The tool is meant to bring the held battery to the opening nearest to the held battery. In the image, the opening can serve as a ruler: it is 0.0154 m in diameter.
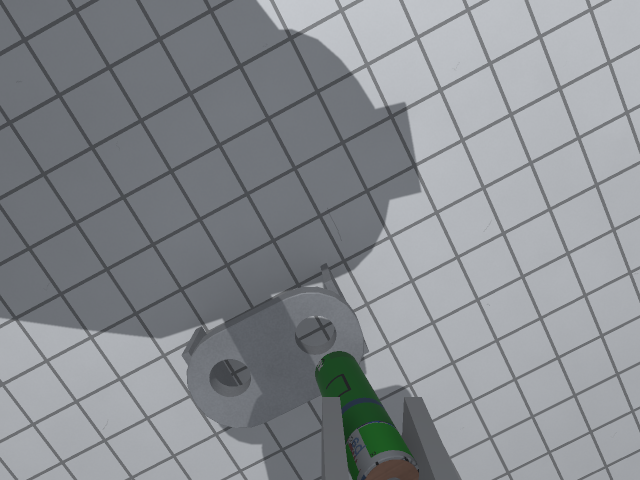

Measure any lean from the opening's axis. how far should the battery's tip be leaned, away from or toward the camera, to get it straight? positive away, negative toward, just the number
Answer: +2°
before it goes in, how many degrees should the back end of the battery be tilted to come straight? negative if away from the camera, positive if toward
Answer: +2°
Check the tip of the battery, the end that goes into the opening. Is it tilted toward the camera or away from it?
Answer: Toward the camera
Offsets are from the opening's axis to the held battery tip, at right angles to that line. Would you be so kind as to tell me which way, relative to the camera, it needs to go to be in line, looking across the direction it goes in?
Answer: Toward the camera
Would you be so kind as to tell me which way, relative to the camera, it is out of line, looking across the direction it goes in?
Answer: Away from the camera
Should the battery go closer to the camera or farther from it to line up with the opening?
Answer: Closer
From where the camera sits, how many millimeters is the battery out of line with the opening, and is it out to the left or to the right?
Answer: 5 mm, to the right
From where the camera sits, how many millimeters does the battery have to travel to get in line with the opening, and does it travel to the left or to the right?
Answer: 5 mm, to the left
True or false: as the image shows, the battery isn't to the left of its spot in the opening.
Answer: True
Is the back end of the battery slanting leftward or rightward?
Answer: It slants rightward.
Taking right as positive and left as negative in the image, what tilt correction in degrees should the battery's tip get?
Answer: 8°
